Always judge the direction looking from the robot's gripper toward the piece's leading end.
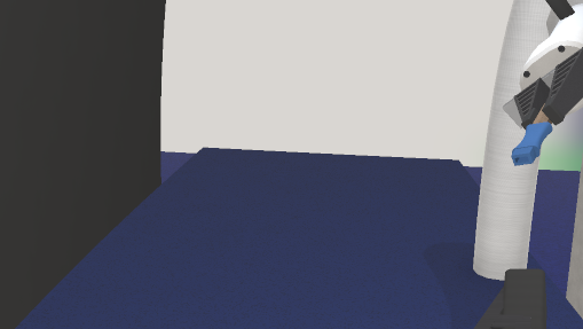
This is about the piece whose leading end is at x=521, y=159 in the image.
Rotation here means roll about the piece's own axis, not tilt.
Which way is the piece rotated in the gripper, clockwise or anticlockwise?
anticlockwise
